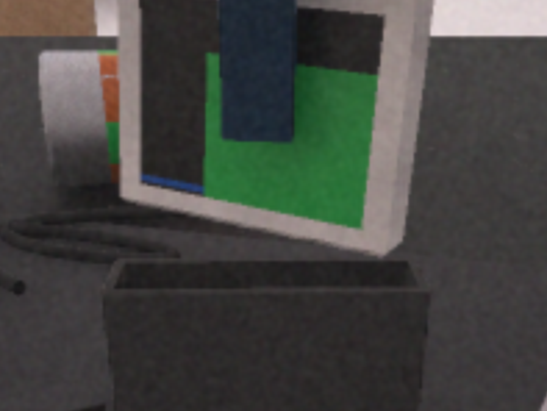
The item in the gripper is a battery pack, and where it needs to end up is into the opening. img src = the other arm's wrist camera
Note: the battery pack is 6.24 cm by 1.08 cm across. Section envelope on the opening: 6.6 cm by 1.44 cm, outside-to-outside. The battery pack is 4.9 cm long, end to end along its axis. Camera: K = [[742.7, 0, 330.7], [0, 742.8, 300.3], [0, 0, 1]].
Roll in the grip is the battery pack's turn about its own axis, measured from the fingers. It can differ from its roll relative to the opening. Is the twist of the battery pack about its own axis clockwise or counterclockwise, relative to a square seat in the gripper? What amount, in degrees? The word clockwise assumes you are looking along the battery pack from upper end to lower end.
24.8° clockwise
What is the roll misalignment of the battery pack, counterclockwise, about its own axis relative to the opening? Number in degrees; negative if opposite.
-27.9
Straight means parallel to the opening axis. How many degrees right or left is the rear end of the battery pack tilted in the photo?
3.7° right.
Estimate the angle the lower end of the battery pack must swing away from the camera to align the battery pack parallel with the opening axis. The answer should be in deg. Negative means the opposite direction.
3.7
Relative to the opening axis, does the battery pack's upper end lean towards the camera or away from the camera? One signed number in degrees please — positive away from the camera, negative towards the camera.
3.7
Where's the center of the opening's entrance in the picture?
(268, 274)
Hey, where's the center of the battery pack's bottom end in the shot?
(256, 223)
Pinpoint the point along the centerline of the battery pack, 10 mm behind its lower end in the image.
(258, 177)
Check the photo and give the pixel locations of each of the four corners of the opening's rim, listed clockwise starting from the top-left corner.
(124, 261), (408, 261), (419, 287), (113, 288)
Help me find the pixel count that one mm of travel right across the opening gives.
4.5
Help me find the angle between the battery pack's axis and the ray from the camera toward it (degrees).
73.3
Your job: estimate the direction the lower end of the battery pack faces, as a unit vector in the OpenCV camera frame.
[-0.09, 0.92, 0.38]
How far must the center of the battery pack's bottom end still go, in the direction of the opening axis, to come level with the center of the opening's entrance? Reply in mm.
13.1 mm
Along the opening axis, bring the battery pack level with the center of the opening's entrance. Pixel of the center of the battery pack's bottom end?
(257, 278)
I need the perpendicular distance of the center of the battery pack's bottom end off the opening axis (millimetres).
3.5
